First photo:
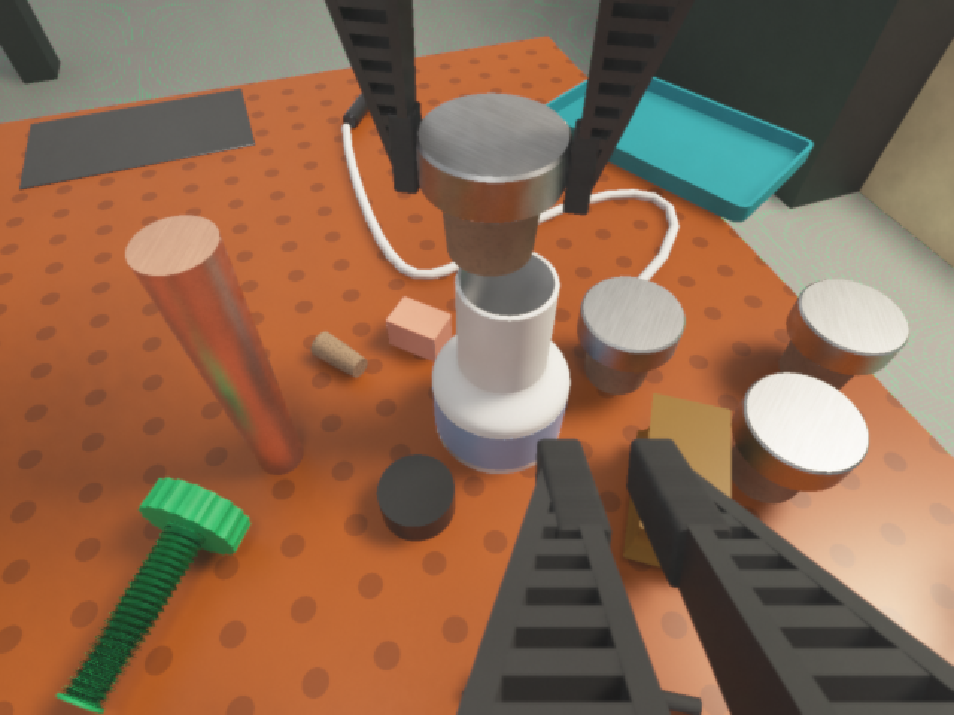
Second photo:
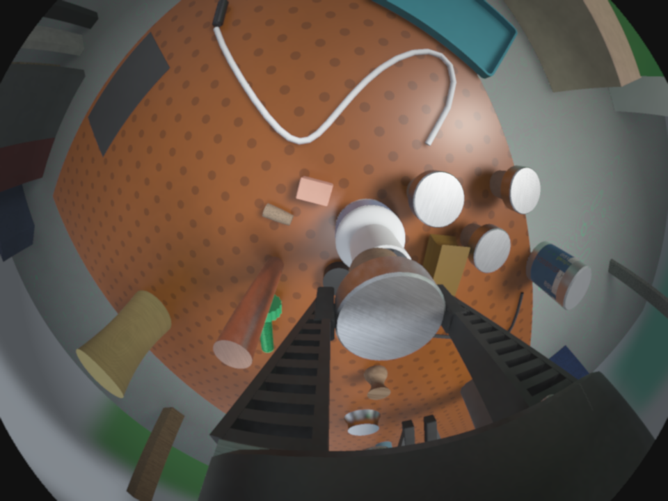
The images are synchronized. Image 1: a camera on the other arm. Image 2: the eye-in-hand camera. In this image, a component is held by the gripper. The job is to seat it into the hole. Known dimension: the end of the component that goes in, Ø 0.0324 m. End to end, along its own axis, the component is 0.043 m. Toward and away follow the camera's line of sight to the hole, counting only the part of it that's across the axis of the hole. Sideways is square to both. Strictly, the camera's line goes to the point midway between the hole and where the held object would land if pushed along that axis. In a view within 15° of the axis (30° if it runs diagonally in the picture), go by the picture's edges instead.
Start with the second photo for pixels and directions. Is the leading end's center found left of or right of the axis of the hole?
left

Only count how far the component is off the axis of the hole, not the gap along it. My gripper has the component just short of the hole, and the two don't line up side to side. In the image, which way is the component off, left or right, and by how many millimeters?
Left, 4.5 mm

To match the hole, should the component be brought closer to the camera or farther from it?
Farther
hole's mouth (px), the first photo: (507, 280)
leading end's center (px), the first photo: (489, 245)
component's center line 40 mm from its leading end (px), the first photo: (493, 141)
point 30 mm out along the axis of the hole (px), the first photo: (511, 211)
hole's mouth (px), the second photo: (384, 273)
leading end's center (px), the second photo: (375, 272)
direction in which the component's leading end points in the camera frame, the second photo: [0.00, -0.38, 0.92]
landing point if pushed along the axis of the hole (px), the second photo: (373, 264)
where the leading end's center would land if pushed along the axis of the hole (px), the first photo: (489, 266)
